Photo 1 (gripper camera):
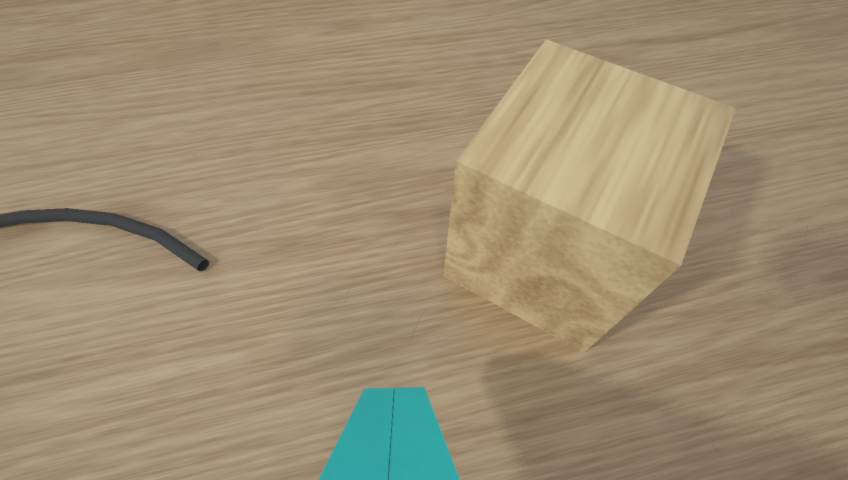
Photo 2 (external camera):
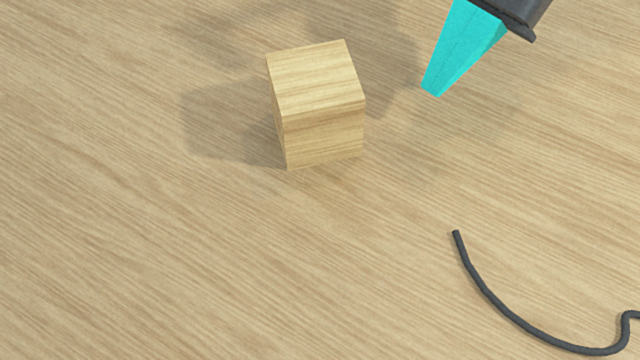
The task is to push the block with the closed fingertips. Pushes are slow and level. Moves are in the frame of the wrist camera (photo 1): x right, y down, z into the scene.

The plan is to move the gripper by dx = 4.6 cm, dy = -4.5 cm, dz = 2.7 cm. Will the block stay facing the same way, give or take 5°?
Yes

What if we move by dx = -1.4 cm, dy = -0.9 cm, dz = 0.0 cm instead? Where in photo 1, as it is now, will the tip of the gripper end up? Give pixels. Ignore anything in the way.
[341, 362]

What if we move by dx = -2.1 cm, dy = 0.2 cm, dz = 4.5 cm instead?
[346, 358]
